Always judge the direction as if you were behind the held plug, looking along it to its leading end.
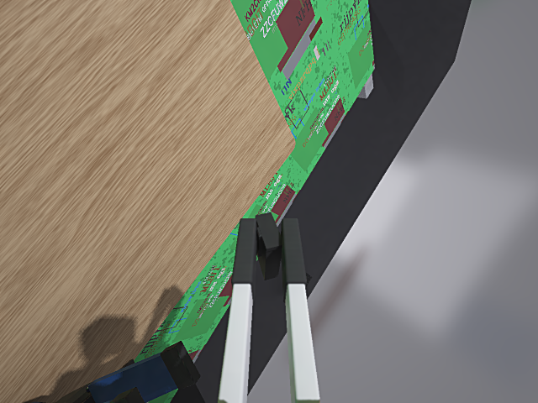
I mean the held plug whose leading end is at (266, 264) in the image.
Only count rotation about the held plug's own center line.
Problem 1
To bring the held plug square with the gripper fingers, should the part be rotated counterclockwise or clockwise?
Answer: clockwise
